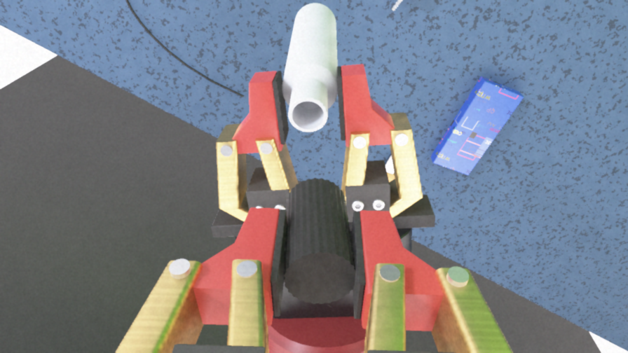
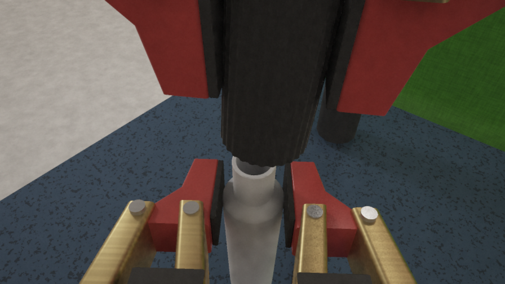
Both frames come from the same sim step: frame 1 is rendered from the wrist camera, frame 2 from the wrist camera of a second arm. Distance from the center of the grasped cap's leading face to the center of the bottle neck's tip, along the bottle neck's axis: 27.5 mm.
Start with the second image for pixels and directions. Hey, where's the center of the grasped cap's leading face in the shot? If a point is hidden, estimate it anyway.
[264, 134]
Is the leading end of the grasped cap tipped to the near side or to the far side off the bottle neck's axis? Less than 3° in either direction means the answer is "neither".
Near side
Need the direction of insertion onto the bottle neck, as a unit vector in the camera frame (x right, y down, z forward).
[-0.01, 0.66, 0.75]
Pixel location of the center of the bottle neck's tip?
[254, 160]
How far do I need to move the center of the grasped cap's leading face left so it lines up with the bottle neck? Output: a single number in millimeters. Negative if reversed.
2.2
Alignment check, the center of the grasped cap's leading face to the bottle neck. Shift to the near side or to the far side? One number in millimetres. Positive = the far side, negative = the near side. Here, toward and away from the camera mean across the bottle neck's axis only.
14.9
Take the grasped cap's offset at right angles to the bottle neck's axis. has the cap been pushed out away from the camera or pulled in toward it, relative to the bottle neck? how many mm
pulled in toward the camera, 14.9 mm
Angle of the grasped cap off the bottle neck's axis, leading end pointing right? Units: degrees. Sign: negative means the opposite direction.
-4
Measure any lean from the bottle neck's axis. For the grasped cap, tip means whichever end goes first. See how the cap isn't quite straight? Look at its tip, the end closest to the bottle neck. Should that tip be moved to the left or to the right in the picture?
Right
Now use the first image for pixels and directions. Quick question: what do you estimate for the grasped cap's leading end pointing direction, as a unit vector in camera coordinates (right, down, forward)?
[-0.03, -0.55, 0.84]
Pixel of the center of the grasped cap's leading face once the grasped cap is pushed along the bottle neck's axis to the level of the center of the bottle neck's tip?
[317, 151]
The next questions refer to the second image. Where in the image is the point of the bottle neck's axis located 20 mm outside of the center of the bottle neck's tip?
[255, 111]
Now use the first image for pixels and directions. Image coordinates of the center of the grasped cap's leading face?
[315, 202]
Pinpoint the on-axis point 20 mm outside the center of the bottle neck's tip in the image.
[305, 148]
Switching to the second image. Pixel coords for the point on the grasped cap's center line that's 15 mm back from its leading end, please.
[273, 72]
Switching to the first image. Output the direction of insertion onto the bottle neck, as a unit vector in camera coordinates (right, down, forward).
[0.03, -0.61, 0.79]
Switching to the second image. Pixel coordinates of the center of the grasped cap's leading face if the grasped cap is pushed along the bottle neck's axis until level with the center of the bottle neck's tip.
[260, 204]
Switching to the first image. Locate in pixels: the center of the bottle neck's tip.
[307, 115]
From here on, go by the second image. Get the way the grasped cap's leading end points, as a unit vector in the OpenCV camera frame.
[-0.08, 0.72, 0.69]
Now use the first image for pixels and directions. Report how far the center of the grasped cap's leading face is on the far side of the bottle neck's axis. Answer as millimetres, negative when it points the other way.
14.5
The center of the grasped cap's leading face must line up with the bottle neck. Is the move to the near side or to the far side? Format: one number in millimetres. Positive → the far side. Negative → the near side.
-14.5
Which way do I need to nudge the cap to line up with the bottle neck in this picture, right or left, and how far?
Left, 4.2 mm
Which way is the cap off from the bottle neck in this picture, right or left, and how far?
Right, 4.2 mm
